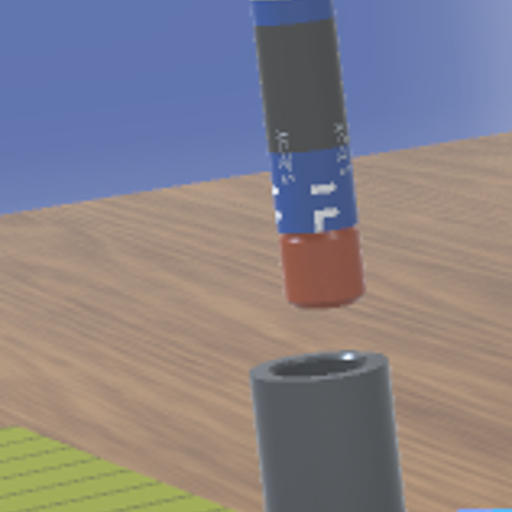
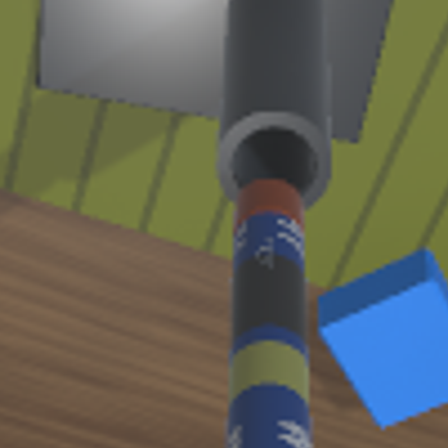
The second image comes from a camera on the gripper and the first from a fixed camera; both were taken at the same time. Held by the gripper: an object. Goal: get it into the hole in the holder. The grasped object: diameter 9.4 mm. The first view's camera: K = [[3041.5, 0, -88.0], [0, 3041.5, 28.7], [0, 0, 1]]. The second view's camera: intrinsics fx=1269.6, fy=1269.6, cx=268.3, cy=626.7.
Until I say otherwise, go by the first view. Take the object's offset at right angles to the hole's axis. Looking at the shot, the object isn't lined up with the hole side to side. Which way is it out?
Right
